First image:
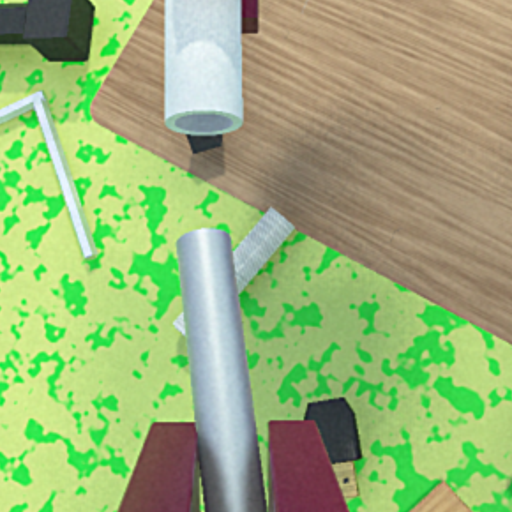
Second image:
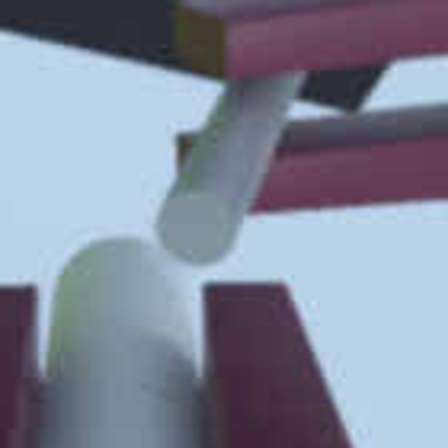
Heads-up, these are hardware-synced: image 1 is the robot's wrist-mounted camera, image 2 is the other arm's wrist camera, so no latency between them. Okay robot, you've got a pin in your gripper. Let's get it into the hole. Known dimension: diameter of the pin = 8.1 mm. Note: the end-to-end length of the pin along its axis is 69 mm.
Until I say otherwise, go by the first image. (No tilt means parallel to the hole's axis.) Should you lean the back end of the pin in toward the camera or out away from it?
away
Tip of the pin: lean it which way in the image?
Right
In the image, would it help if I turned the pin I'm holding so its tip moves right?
Yes
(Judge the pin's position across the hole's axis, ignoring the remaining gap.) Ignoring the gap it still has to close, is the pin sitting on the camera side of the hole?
Yes
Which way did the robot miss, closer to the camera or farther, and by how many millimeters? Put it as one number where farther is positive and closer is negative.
-7.1 mm
